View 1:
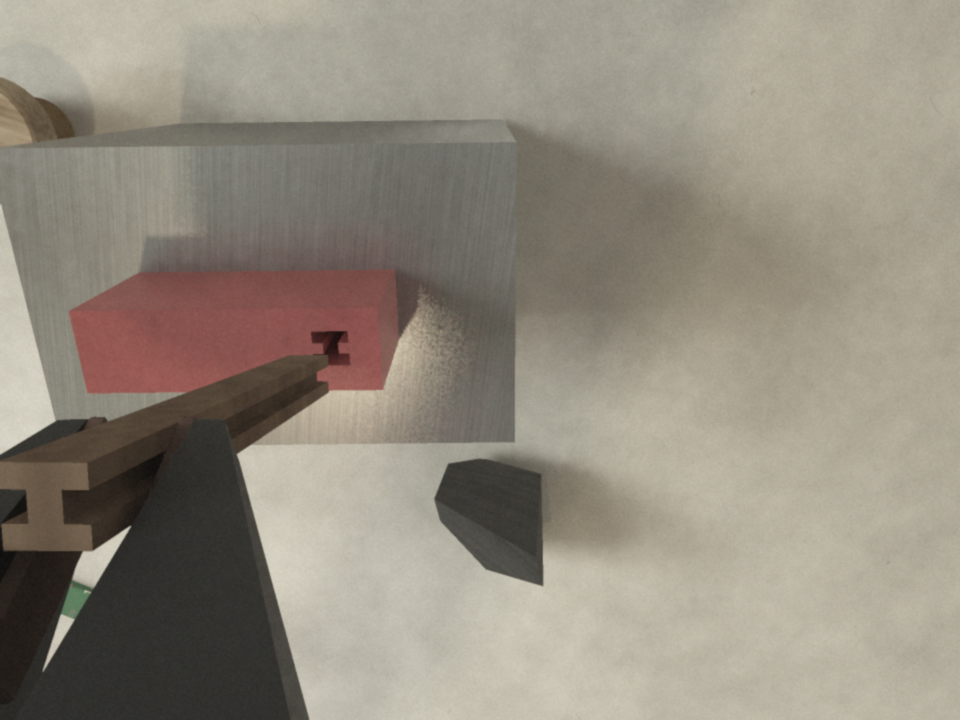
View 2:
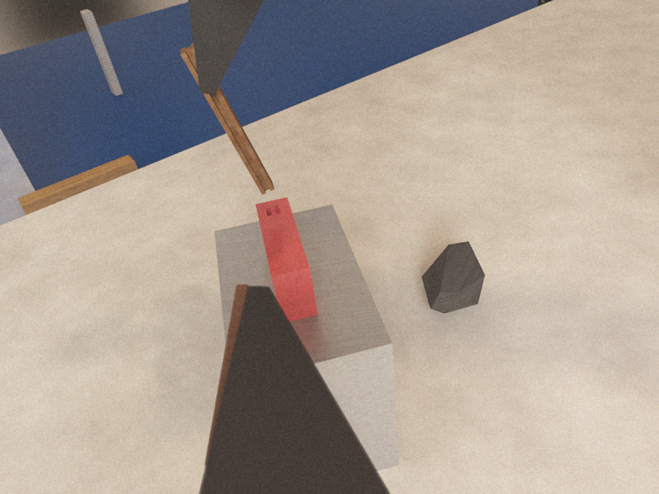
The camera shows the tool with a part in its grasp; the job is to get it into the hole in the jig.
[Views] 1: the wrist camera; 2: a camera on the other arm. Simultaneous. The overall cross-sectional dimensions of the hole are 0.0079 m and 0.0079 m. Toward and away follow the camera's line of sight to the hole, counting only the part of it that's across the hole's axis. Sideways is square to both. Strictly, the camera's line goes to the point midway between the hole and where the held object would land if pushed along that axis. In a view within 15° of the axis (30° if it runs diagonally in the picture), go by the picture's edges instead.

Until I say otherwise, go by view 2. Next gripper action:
Swing the part's back end 14 deg right, pivoting on its tip. Shift the part 1 mm farther from the camera. Then guide it straight in.

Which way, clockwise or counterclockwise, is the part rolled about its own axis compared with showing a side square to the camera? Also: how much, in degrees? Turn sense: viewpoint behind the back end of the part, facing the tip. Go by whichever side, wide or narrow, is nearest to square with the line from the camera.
Unclear from this view: somewhere between 19 deg clockwise and 13 deg counterclockwise. I'd look again from closer, or from another side.
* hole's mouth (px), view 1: (330, 348)
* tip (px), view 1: (309, 373)
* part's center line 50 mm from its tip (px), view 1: (206, 425)
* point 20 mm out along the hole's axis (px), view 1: (310, 384)
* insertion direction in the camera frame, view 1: [0.00, -0.36, 0.93]
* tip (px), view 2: (267, 188)
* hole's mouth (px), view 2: (273, 210)
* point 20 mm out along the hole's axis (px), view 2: (266, 180)
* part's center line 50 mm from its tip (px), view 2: (223, 111)
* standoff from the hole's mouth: 16 mm
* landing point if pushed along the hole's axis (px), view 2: (272, 211)
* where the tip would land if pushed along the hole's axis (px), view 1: (325, 346)
